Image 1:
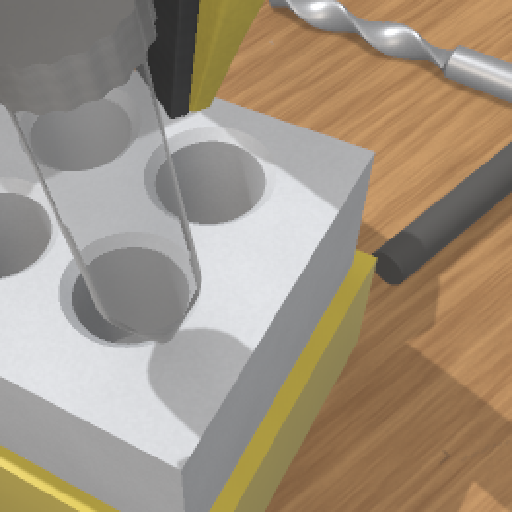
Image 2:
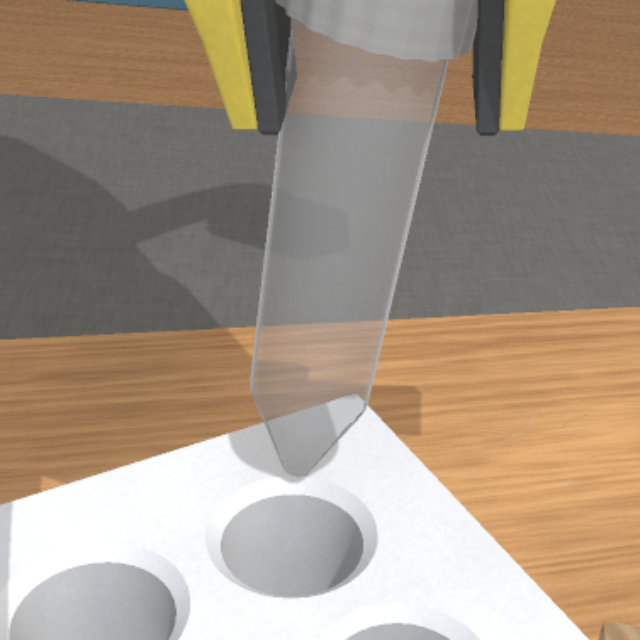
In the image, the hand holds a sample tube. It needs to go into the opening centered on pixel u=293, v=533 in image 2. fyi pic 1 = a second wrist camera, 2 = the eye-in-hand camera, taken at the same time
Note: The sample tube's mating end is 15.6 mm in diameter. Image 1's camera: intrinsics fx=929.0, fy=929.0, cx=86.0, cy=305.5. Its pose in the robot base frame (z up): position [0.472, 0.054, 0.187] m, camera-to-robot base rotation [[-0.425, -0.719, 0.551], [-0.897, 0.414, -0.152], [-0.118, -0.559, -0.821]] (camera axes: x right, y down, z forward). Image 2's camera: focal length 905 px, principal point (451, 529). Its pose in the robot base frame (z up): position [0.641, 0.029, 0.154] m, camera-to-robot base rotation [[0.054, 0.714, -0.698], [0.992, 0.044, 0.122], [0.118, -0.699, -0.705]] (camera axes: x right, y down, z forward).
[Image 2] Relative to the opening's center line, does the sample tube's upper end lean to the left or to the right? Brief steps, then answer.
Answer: Tip at (296, 467)
50 mm back along its center line: (357, 121)
If it were straight, that would be at (295, 108)
The difference has a component of 62.0 px to the right
At about 9.67 px/mm, that's 62.0 / 9.67 = 6.4 mm
Its upper end leans asin(6.4 / 50) = 7° that way, so its tip points to the left
Final answer: right
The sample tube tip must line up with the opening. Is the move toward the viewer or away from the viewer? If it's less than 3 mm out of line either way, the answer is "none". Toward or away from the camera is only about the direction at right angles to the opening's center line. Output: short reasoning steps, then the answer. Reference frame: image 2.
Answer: Image 2: tip at (296, 467), opening at (293, 533)
Image 1: tip at (163, 332), opening at (129, 287)
Let g be the gap along the axis, d the offset away from image 2's camera, and s the offset to the right in image 2
s ≈ 0.5 mm
In image 2 it looks 9.5 mm out along the axis: 0.7 g + 0.72 d = 9.5
In image 1 it looks -7.6 mm out along the axis: 0.58 g - 0.74 d - 0.34 s = -7.6
Solving: g = 1.8 mm, d = 11.4 mm
Final answer: toward
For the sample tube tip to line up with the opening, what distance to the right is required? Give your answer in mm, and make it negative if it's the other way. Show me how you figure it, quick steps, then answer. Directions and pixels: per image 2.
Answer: Tip at (296, 467), opening at (293, 533)
Gap along the axis ≈ 1.8 mm
Pushed straight in, it lands at (296, 476)
Its miss has a component of 3.9 px to the right
Scale that way ≈ 7.24 px/mm
Offset = 3.9 / 7.24 = 0.5 mm
Final answer: -0.5
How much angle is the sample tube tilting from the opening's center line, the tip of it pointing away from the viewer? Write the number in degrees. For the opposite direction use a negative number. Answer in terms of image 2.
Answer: 1
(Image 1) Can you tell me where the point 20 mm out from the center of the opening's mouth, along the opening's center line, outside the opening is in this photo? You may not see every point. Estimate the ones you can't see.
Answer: (118, 207)
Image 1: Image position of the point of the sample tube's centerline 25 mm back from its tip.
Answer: (130, 239)
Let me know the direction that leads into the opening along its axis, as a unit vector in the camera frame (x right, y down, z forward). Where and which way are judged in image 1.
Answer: [0.12, 0.56, 0.82]
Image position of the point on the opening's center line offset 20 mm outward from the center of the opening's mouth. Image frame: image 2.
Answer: (292, 417)
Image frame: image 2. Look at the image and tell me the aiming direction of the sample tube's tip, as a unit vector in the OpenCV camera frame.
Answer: [-0.25, 0.68, 0.69]
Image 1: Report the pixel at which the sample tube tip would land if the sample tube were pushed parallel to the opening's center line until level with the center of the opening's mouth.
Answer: (163, 338)
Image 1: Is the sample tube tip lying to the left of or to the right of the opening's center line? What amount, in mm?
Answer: 4.5 mm right
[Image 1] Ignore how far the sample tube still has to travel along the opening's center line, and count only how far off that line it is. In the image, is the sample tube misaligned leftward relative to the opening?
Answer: No
